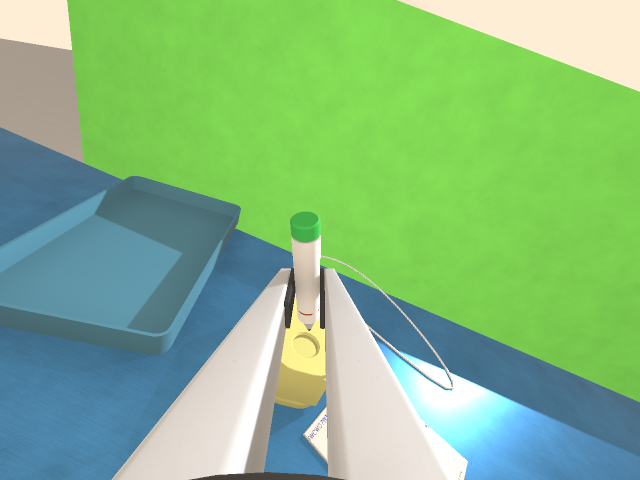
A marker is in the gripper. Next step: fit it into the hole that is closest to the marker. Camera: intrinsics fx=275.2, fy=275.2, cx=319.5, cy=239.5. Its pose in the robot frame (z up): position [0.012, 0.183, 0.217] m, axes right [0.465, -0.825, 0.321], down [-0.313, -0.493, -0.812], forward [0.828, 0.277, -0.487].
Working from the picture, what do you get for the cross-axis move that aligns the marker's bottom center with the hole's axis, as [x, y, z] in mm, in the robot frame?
[0.6, -1.9, 0.0]
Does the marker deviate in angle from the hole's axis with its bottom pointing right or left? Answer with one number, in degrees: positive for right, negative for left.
+15
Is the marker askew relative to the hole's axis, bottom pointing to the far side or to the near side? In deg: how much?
14 deg to the far side
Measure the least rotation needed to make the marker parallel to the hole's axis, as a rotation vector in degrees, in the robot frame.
[12, 16, 0]
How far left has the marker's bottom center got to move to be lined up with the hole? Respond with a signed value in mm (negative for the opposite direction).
-2.0
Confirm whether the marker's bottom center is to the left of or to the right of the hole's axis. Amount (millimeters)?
2.0 mm left
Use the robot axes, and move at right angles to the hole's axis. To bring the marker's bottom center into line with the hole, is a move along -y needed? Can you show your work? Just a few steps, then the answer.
Move right ≈ 2.0 mm, along [0.20, -0.98, 0.00]
Move to the far side ≈ 0.2 mm, along [0.98, 0.20, 0.00]
y: 2.0 × -0.98 + 0.2 × 0.2 = -1.9 mm
=> yes
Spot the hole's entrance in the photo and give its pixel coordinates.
(305, 344)
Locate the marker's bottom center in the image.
(309, 330)
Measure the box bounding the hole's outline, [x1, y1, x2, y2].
[293, 333, 318, 356]
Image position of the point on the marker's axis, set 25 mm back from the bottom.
(308, 309)
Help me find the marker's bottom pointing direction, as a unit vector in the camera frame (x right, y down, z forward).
[0.00, 0.77, 0.63]
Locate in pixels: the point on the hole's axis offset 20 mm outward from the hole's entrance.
(313, 327)
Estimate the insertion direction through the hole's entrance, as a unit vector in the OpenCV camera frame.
[-0.32, 0.81, 0.49]
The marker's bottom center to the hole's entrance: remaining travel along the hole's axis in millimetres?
15.5 mm
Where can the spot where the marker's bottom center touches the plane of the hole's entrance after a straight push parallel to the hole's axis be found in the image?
(303, 343)
